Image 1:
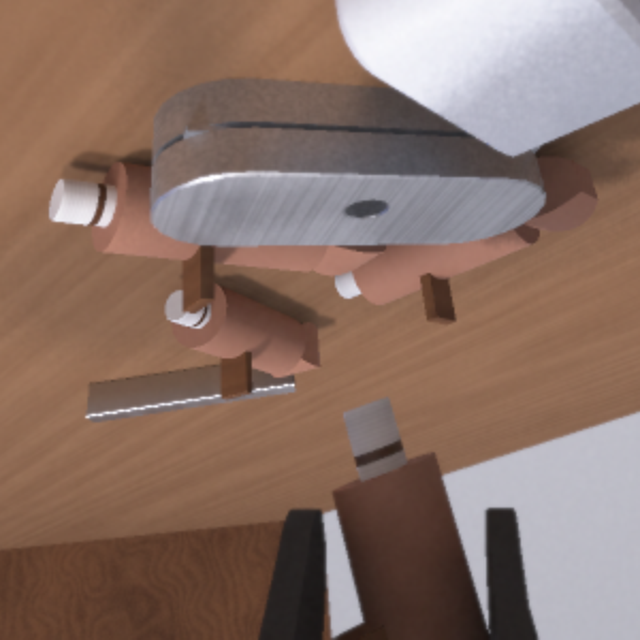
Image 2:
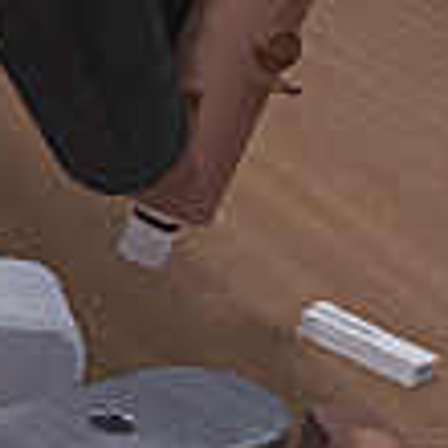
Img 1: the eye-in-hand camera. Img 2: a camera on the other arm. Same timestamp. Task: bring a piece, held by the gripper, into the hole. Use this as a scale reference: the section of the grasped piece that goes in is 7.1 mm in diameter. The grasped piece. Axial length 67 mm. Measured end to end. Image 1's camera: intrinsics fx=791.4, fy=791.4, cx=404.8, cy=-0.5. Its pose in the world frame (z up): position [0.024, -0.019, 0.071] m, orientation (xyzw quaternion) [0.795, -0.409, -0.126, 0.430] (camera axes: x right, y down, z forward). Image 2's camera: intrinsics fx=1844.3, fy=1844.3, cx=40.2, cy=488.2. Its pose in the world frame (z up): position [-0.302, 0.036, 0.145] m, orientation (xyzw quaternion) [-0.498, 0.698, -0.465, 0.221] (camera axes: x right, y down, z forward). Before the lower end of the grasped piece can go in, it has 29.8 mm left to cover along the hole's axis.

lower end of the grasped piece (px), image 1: (365, 404)
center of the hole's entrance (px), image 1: (366, 210)
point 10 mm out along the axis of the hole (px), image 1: (373, 268)
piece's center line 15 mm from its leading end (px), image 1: (396, 519)
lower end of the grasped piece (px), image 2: (139, 257)
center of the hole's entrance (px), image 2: (114, 422)
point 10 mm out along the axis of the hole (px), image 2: (125, 366)
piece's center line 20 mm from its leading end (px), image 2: (193, 135)
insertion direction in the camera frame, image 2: [-0.16, 0.87, 0.47]
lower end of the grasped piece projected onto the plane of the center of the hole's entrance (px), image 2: (106, 431)
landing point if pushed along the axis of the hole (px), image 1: (344, 213)
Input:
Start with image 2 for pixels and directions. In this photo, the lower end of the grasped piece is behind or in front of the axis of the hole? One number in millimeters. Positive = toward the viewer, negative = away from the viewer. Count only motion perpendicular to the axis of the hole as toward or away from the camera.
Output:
3.6
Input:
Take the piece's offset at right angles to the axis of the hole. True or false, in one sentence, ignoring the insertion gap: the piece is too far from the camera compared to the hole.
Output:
False, it is not too far from the camera.
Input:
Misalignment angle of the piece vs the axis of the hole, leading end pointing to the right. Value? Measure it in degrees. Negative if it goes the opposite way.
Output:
-13
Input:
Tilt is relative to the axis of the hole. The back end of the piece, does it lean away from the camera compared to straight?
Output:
Yes
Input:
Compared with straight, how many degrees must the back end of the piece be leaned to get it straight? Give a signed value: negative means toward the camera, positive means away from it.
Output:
-6°
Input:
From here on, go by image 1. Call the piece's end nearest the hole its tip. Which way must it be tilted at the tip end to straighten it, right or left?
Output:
right
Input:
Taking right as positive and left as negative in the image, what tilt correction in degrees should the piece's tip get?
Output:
10°
